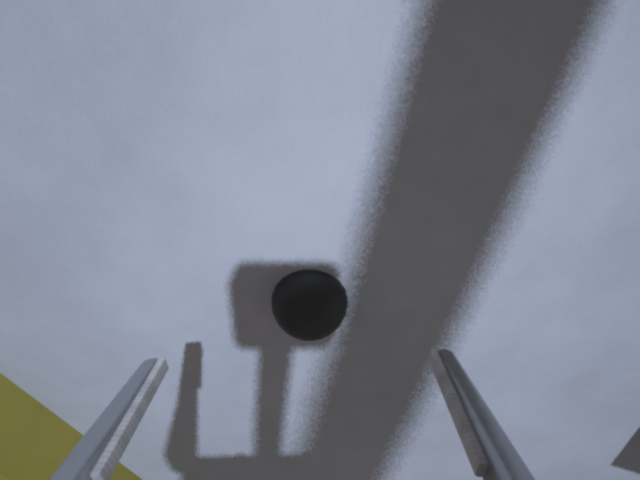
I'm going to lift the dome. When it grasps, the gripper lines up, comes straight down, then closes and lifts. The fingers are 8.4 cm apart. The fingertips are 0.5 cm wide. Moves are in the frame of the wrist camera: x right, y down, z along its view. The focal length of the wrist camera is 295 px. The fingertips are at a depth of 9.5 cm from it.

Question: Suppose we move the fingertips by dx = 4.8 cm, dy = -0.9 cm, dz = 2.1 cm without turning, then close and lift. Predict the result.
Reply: A finger hits the dome on the way in.

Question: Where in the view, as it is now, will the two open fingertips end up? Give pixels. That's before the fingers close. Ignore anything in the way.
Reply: (316, 318) and (531, 311)

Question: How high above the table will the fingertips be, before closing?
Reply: 1.0 cm
